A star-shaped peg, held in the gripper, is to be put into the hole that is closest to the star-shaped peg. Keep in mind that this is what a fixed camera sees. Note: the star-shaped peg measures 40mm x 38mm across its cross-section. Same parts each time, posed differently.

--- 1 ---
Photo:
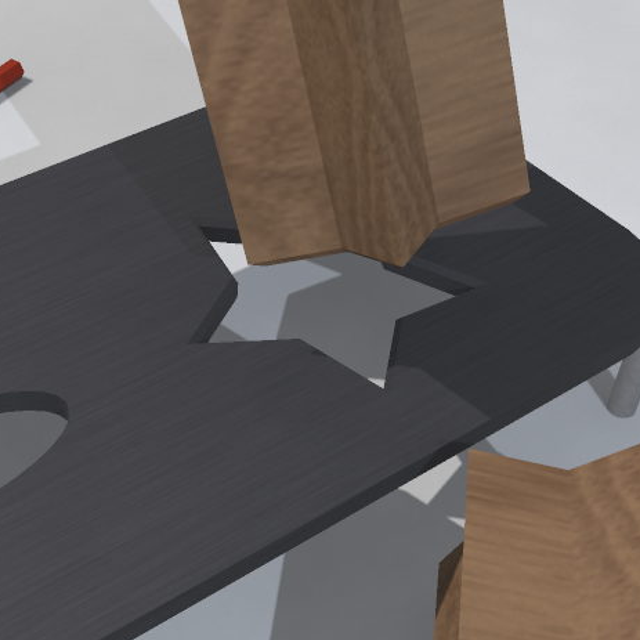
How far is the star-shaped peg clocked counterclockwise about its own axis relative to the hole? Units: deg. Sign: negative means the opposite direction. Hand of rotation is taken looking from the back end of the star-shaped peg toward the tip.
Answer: -15
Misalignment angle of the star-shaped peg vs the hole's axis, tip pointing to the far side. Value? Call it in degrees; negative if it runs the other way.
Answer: -15
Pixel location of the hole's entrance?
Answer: x=323, y=279
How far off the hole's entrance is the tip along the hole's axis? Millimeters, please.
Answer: 15.9 mm

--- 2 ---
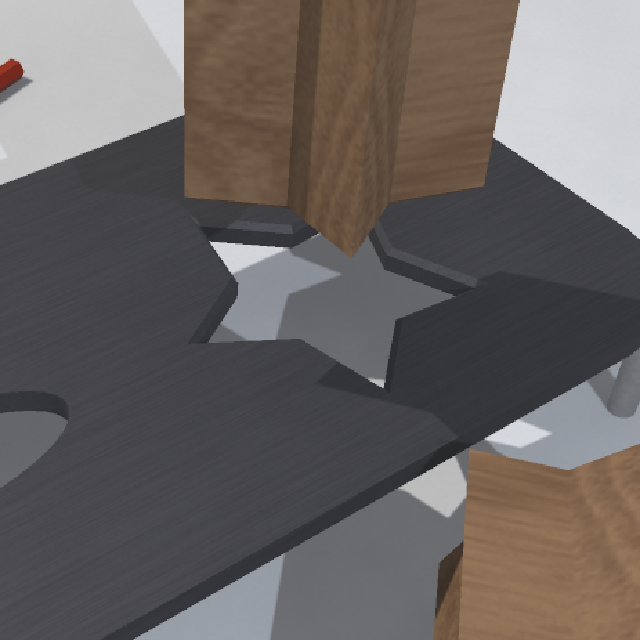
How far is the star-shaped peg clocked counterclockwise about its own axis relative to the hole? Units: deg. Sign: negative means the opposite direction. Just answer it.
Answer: -14
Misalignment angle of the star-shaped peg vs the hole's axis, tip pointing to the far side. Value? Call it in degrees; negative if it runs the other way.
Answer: -1
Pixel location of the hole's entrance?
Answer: x=323, y=279
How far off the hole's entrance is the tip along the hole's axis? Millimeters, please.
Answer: 25.9 mm

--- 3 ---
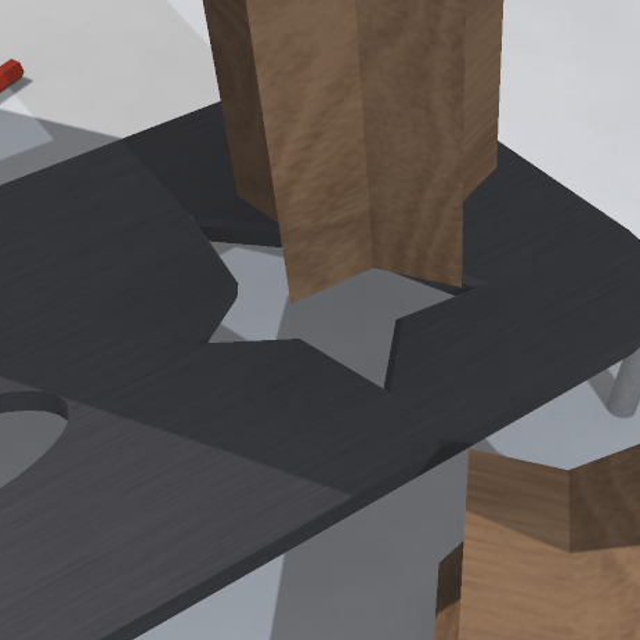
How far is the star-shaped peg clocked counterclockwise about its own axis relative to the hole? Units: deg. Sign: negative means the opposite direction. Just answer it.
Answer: 17
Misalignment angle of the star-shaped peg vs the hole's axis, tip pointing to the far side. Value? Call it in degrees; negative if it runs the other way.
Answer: 9
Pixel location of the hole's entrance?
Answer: x=323, y=279
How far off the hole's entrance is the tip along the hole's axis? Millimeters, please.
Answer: 8.6 mm

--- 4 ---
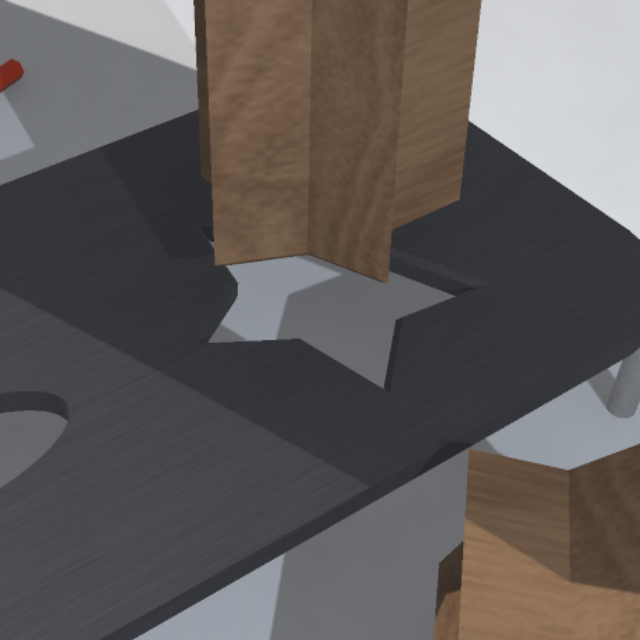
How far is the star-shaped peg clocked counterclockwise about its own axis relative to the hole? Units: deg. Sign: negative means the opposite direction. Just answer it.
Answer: 5
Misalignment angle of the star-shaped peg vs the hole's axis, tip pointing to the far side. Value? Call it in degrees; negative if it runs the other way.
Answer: -4
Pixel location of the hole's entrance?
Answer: x=323, y=279
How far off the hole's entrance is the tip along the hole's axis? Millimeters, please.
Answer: 10.5 mm

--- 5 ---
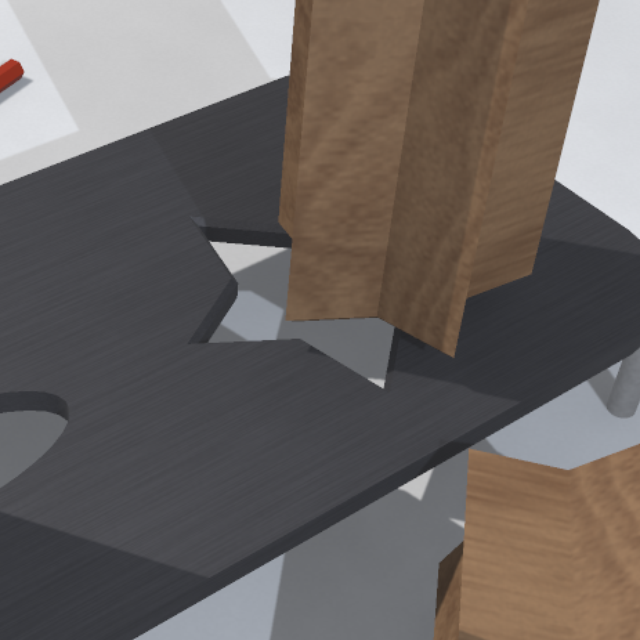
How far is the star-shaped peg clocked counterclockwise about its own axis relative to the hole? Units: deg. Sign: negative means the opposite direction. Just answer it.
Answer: 0
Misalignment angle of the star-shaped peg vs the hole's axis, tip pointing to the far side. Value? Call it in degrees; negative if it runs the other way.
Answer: -3
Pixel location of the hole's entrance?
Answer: x=323, y=279
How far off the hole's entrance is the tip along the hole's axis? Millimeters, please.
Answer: 3.2 mm

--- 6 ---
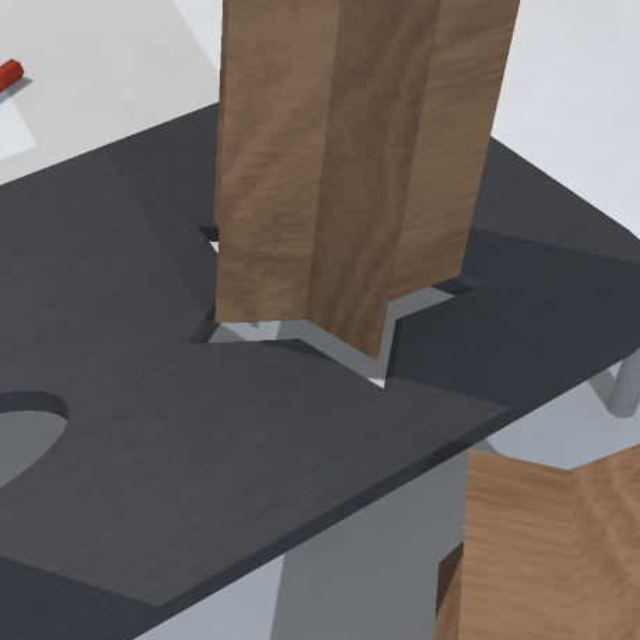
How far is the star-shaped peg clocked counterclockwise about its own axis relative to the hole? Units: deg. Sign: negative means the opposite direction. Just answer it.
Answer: 0
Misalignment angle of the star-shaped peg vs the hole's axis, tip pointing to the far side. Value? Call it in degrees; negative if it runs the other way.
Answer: 0
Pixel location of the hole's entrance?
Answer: x=323, y=279
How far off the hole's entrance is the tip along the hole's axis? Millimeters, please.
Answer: 0.4 mm

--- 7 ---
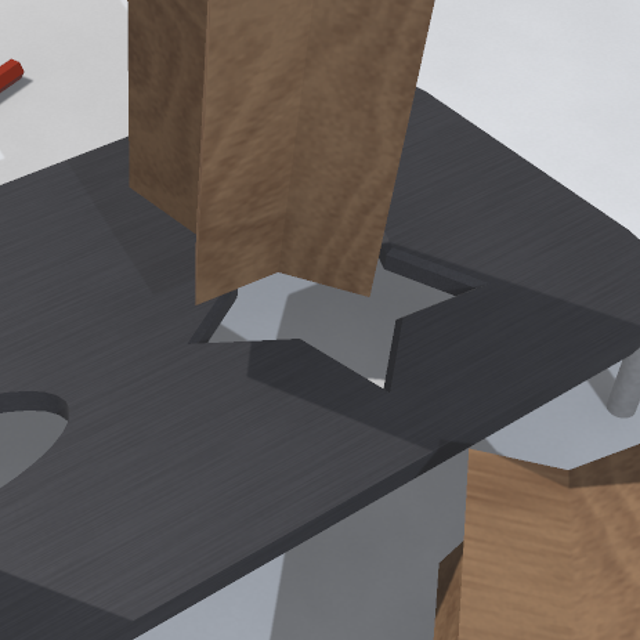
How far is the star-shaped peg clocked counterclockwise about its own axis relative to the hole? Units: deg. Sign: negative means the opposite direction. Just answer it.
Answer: 24
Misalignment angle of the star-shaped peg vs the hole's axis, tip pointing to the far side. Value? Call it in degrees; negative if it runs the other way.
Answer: 8
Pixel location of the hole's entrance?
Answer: x=323, y=279
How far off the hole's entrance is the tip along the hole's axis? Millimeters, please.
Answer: 12.2 mm

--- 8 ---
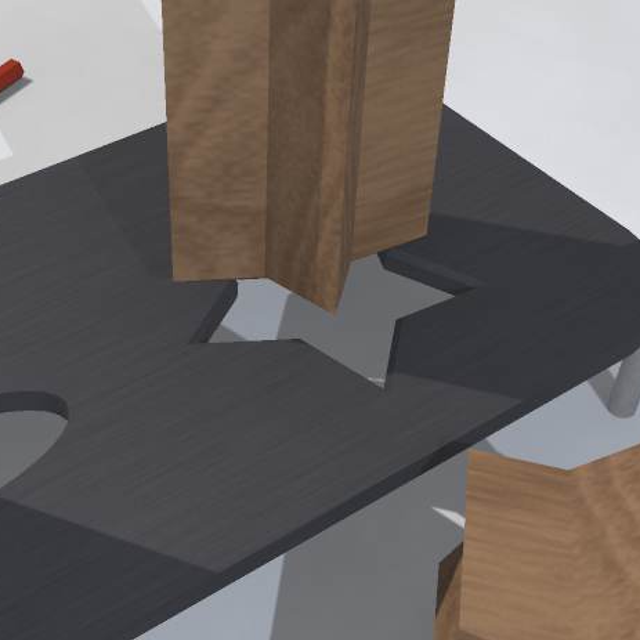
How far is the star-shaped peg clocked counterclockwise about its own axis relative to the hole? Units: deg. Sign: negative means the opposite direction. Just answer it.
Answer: -2
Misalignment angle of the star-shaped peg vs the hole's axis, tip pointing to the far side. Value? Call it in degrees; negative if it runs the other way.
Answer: -3
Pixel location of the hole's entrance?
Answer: x=323, y=279
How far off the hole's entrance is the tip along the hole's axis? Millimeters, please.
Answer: 5.4 mm
